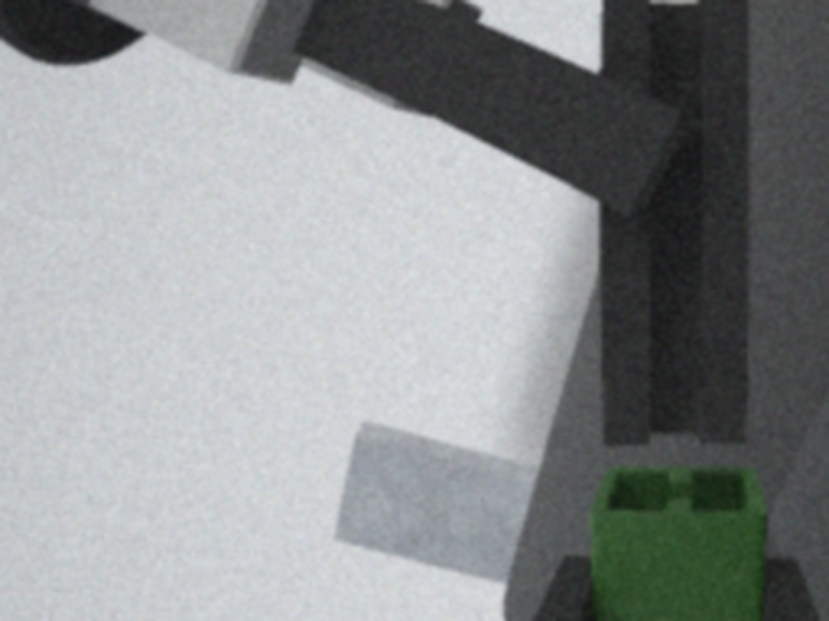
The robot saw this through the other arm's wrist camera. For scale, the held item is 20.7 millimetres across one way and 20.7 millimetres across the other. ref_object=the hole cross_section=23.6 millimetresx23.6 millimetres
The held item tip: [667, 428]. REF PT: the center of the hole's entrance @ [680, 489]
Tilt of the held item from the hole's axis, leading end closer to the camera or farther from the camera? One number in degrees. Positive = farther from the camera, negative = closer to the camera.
1
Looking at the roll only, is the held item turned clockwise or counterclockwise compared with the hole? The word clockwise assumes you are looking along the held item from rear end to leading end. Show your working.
Across its leading end, its midline runs from [601, 429] to [732, 426]
Matched to the hole, that would run from [601, 427] to [733, 428]
So it's rolled about 8° counterclockwise
So: counterclockwise
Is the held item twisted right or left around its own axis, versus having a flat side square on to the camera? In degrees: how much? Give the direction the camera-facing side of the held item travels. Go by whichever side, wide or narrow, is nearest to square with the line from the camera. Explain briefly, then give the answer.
Across its leading end, its midline runs from [601, 429] to [732, 426]
Square to the camera, that would run from [601, 428] to [733, 428]
So it's rolled about 6° right
So: 6° right
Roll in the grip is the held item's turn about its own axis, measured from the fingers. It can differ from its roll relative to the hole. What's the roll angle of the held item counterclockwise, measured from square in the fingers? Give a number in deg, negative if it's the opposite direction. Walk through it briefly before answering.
Across its leading end, its midline runs from [601, 429] to [732, 426]
Square in the fingers, that would run from [604, 424] to [733, 432]
So it's rolled about 20° counterclockwise
So: 20
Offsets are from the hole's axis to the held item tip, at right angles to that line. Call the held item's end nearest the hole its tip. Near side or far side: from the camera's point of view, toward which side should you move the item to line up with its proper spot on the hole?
Far side
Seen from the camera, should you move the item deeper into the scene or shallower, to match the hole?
Deeper
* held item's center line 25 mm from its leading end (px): [668, 267]
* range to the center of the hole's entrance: 13.8 cm
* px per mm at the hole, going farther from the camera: 1.7
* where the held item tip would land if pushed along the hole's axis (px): [668, 512]
